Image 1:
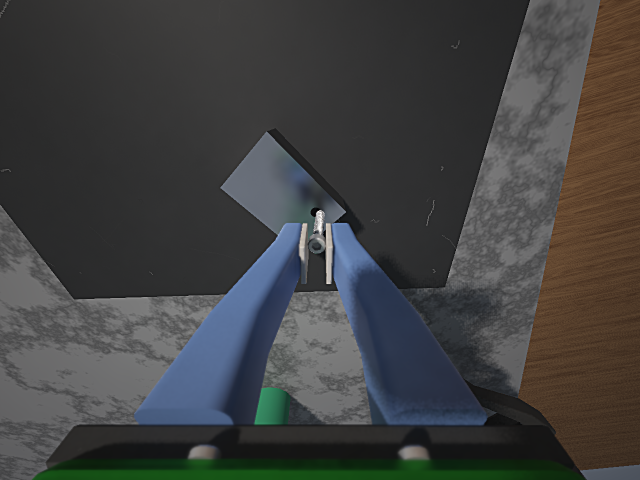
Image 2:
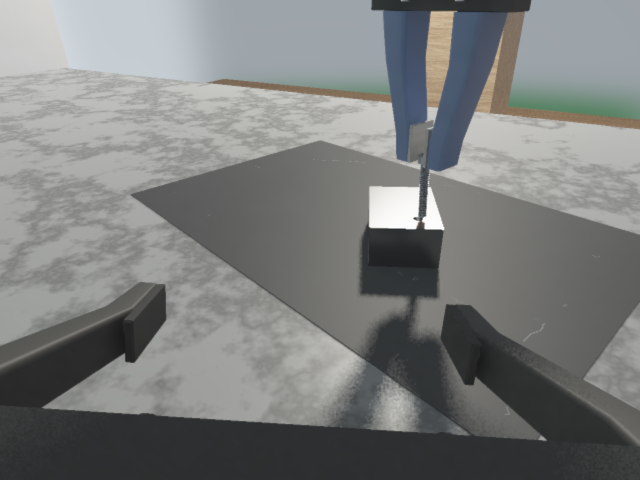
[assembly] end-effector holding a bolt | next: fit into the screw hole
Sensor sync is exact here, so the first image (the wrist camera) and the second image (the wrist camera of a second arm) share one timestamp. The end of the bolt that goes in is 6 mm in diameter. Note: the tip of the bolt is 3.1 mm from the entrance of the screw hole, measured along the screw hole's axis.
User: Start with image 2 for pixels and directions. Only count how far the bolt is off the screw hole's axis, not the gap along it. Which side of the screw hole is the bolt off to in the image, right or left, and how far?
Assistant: Right, 2.5 mm
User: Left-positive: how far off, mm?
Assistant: -2.5 mm
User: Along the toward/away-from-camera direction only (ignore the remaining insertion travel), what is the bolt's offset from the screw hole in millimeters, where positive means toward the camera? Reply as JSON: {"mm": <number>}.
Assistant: {"mm": 2.0}
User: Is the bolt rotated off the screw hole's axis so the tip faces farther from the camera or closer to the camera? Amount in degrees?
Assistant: 1.7 deg closer
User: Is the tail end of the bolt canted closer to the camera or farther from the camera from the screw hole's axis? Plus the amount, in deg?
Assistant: 1.7 deg farther
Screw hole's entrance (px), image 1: x=315, y=212
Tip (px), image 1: x=320, y=214
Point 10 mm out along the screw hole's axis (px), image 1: x=315, y=218
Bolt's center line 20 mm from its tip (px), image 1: x=318, y=227
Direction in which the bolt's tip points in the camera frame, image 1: [0.05, -0.49, 0.87]
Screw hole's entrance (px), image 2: x=417, y=218
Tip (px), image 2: x=422, y=216
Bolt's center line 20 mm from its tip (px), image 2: x=423, y=187
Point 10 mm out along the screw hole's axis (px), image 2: x=419, y=205
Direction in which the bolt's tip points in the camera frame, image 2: [0.05, 0.89, 0.45]
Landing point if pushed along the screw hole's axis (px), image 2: x=421, y=220
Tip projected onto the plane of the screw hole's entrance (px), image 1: x=320, y=212
